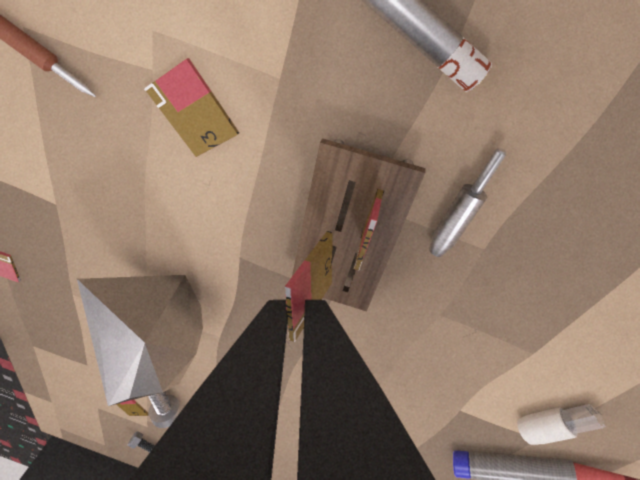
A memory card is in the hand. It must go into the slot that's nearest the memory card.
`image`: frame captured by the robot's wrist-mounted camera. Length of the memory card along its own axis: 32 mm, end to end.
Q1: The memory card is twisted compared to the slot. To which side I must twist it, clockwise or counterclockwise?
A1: Clockwise
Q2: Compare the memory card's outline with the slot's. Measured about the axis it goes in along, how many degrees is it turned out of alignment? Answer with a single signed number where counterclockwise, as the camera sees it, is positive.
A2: +13 degrees
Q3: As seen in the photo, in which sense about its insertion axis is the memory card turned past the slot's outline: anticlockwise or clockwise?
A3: anticlockwise
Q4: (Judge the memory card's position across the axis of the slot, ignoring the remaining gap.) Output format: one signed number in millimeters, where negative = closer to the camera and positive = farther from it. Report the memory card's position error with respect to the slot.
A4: 11
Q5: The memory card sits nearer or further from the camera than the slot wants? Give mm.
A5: Further, 11 mm.
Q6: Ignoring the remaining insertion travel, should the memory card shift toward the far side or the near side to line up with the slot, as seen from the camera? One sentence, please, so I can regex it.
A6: It should shift toward the near side.
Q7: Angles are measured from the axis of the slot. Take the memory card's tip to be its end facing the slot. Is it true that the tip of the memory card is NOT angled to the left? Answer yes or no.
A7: yes
